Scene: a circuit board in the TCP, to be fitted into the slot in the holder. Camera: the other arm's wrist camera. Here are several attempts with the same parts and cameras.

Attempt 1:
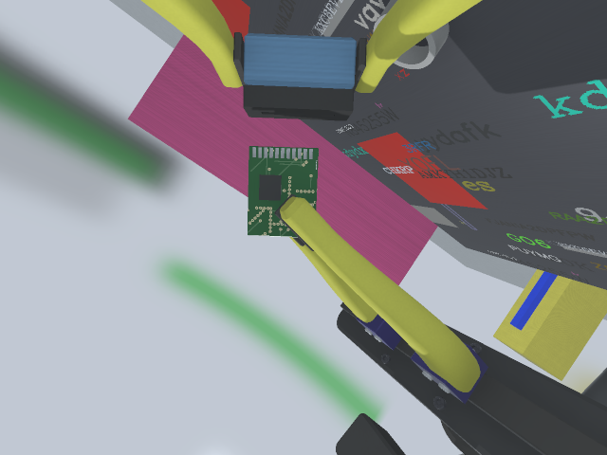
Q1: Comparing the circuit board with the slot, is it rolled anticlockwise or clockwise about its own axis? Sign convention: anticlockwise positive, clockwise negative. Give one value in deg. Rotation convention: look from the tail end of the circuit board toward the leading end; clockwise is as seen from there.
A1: 3

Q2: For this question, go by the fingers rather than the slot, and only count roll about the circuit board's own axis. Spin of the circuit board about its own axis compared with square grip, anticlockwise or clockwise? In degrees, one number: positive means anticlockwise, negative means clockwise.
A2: 25
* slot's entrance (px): (298, 114)
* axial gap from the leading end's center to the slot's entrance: 12 mm

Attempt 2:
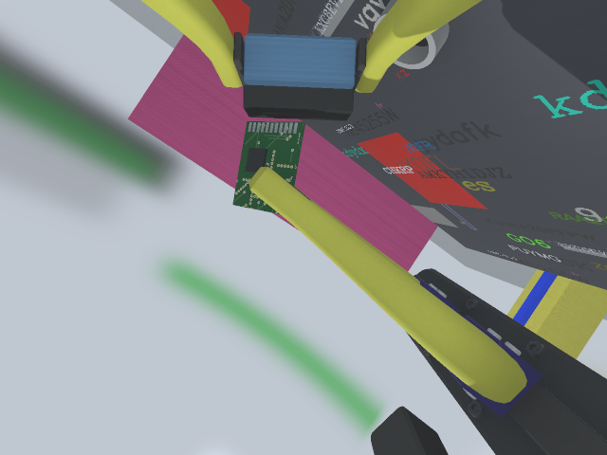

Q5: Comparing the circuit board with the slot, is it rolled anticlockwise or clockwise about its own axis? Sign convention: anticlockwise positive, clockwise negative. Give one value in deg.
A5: 31

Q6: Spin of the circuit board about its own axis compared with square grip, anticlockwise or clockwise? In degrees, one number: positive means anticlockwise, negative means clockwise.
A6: 31
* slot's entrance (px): (298, 114)
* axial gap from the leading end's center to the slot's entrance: 3 mm

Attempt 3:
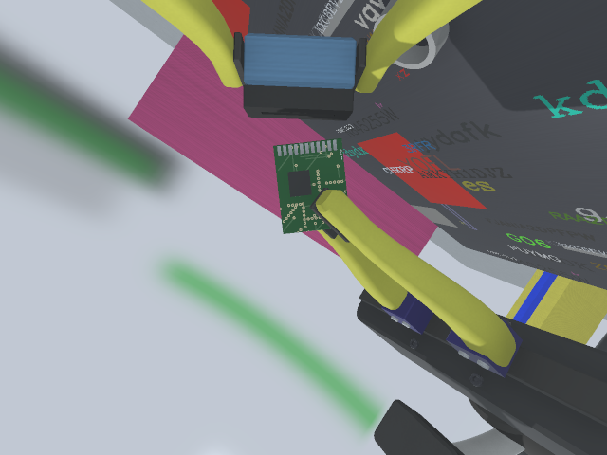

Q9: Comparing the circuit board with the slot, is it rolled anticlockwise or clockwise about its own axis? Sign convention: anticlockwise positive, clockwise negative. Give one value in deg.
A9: 0

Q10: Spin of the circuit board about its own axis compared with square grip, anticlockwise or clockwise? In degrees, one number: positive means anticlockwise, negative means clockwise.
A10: 25
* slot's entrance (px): (298, 114)
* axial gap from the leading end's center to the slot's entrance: 10 mm

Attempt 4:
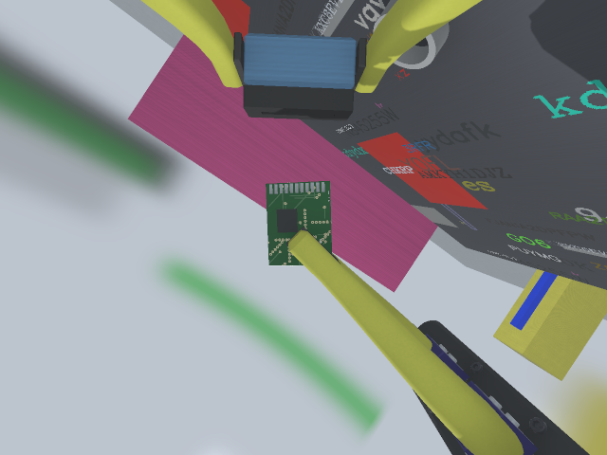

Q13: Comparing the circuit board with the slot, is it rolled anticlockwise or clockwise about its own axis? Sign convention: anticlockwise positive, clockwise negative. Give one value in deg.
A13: 9

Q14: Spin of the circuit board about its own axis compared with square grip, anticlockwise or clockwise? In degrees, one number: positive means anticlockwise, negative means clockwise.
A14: 9
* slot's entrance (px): (298, 114)
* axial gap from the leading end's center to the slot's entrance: 24 mm

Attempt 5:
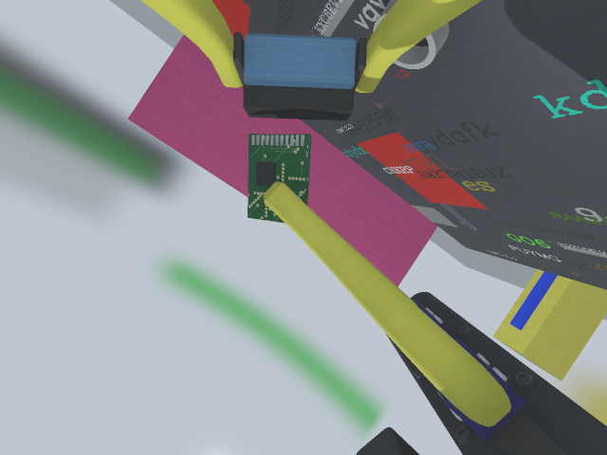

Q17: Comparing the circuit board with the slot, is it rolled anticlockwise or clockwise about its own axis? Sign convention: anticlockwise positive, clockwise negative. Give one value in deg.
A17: 25

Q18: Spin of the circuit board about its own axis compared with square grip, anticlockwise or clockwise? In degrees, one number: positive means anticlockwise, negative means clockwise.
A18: 25
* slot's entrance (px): (298, 114)
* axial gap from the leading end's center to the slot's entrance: 7 mm

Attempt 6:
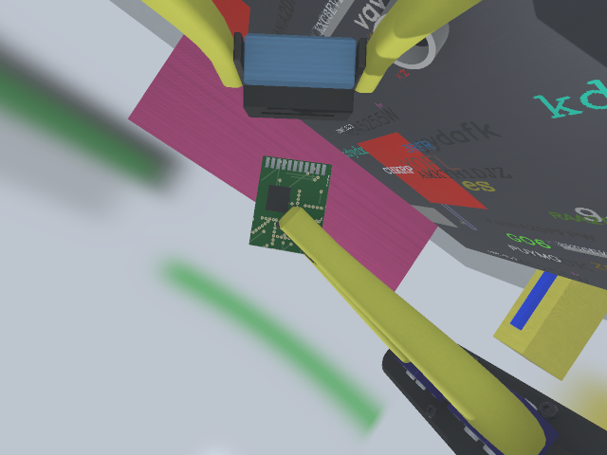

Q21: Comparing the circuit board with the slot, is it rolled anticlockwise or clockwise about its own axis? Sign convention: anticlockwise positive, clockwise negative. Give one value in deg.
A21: 9

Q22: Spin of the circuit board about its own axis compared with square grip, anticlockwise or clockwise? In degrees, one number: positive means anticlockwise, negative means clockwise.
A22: 15
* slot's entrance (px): (298, 114)
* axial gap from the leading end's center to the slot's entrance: 17 mm

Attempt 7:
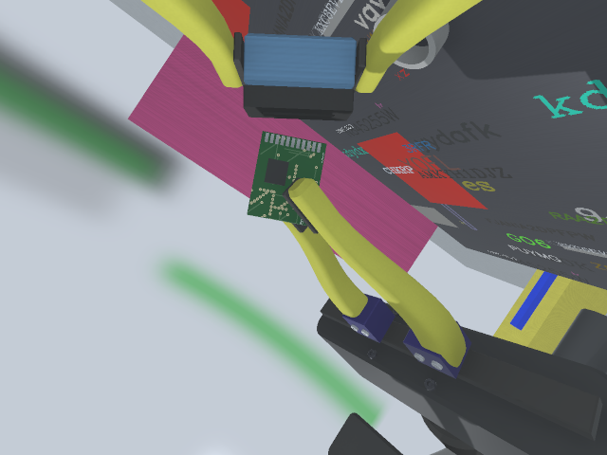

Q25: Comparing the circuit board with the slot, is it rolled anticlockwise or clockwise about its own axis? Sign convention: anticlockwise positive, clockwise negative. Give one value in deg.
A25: -3

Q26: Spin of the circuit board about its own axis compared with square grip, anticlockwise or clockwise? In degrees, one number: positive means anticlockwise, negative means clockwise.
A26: 28
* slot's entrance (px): (298, 114)
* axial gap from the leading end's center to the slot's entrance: 7 mm

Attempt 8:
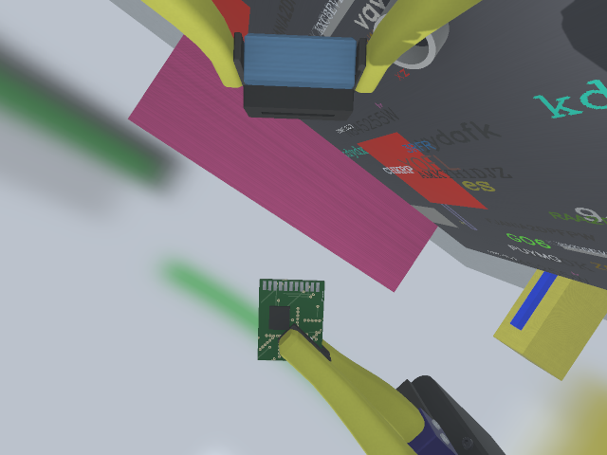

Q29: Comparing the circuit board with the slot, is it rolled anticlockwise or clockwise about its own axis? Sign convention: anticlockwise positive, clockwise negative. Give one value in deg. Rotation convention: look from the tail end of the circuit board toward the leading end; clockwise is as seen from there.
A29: 0

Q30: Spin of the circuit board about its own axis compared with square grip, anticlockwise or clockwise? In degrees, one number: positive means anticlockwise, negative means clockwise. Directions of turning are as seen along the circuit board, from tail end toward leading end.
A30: 0
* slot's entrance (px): (298, 114)
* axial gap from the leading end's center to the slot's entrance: 61 mm
